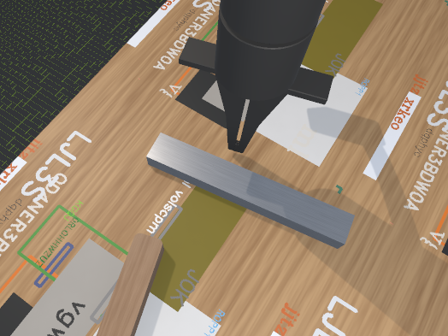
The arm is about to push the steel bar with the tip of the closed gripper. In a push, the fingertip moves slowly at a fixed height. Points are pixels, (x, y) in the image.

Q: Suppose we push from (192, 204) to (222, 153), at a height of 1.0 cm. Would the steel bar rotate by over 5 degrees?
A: Yes
